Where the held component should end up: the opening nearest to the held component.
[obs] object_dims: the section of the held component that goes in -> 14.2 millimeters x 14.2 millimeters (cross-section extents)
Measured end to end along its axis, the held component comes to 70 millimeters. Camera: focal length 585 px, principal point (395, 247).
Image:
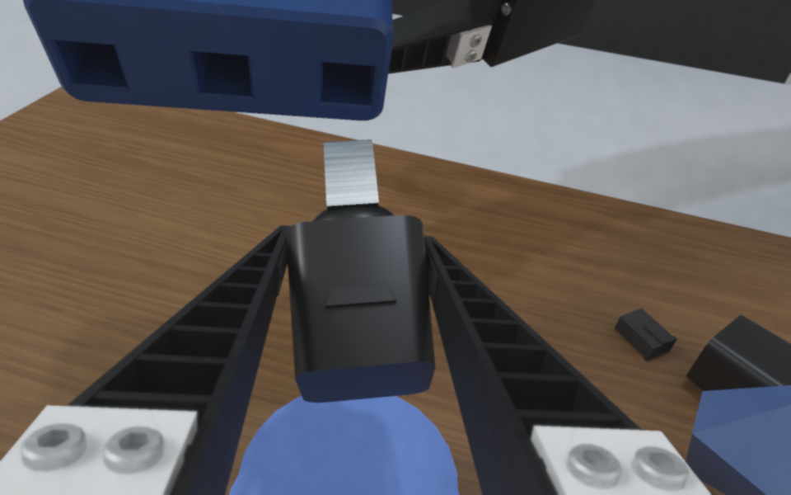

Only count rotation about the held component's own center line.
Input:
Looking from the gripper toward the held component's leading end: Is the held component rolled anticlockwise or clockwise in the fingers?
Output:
anticlockwise
